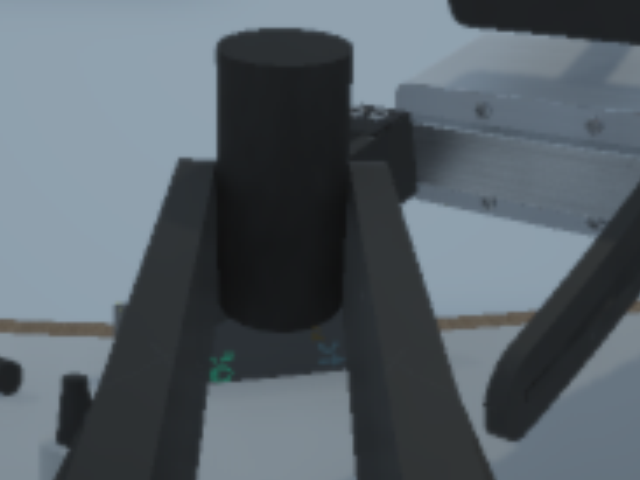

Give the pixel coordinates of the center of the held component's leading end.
(280, 300)
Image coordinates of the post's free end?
(74, 377)
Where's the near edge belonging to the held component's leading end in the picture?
(288, 334)
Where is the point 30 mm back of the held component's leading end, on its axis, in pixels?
(284, 62)
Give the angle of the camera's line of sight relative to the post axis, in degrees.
74°
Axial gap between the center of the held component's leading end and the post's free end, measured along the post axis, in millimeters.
14.1 mm
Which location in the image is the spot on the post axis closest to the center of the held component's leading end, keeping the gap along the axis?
(73, 277)
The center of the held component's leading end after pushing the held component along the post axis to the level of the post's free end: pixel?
(279, 410)
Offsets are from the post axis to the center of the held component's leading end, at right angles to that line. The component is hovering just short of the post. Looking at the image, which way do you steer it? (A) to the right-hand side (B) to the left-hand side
B
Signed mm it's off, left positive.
-26.3 mm
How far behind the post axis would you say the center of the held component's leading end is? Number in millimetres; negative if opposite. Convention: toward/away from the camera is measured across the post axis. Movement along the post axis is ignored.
-14.8
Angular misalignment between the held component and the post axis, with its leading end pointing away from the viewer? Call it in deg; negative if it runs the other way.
21
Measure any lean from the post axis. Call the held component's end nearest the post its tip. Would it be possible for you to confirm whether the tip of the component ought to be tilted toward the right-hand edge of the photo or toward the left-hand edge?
It ought to be tilted toward the left-hand edge.
